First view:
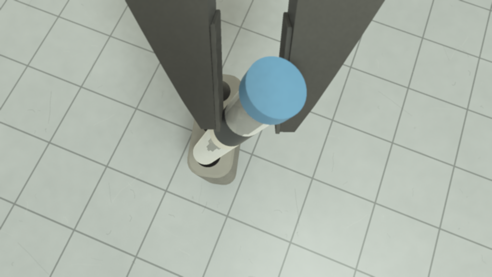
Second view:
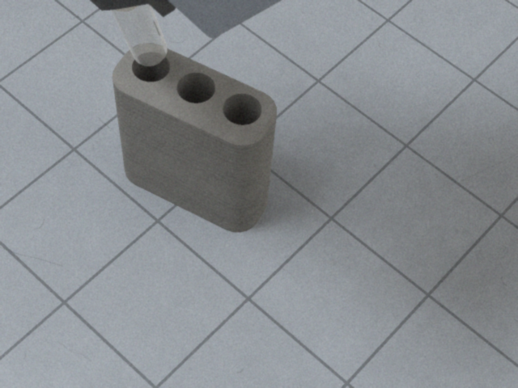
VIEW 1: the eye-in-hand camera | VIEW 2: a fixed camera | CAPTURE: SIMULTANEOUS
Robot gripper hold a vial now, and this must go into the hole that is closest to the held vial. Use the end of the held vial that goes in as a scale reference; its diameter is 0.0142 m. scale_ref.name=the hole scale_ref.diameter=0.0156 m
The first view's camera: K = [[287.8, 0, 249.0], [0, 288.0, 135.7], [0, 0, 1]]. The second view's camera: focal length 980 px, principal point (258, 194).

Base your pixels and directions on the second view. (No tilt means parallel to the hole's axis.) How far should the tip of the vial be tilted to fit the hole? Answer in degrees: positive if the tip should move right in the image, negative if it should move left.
-8.2°
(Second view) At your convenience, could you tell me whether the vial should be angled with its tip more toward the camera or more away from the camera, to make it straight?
Toward
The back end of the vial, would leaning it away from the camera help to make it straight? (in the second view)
Yes
